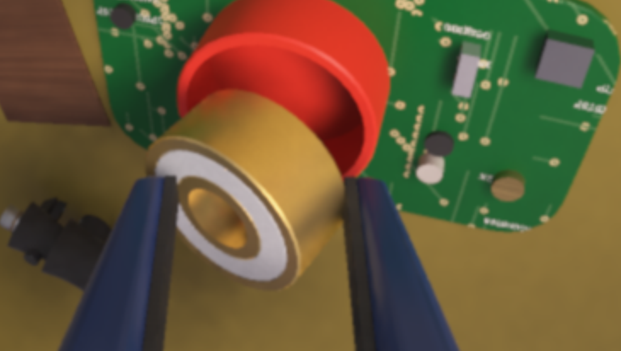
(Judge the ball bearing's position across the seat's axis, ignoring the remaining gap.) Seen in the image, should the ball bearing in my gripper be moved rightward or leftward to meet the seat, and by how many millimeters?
Leftward, 2.1 mm

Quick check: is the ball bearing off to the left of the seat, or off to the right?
It's off to the right.

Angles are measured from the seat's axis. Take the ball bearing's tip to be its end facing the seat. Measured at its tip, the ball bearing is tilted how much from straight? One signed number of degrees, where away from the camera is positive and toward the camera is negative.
-7°

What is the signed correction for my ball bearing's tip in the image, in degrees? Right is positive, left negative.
-18°

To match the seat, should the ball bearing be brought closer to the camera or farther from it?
Closer

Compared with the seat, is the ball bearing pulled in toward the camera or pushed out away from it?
Pushed out

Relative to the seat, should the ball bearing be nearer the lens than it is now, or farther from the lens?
Nearer
